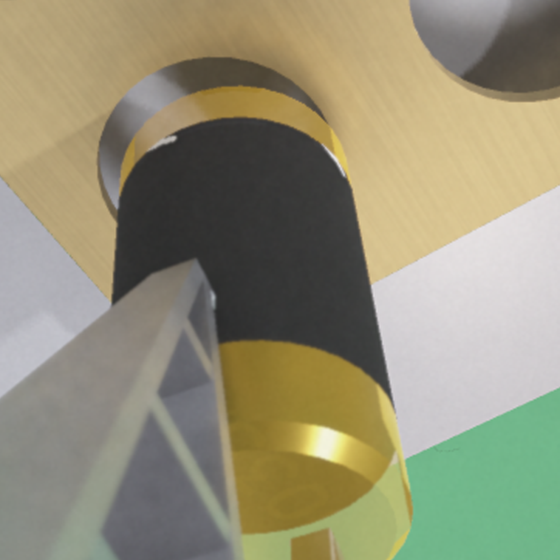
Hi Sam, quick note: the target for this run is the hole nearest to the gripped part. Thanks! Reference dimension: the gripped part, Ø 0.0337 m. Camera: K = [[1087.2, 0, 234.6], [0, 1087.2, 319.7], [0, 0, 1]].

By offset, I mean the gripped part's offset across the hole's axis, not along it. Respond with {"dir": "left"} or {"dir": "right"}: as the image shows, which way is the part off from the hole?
{"dir": "right"}

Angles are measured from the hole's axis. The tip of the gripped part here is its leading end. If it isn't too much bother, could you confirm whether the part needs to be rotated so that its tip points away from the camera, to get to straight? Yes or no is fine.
Yes

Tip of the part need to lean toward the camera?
No

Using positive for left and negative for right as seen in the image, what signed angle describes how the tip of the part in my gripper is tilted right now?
3°

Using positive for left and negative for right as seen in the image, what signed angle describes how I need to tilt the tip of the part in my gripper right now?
-3°

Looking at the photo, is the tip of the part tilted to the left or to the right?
To the left.

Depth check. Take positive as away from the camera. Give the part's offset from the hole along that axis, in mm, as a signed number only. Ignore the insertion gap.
-1.0

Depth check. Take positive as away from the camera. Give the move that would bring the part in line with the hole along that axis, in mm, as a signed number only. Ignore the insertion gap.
+1.0
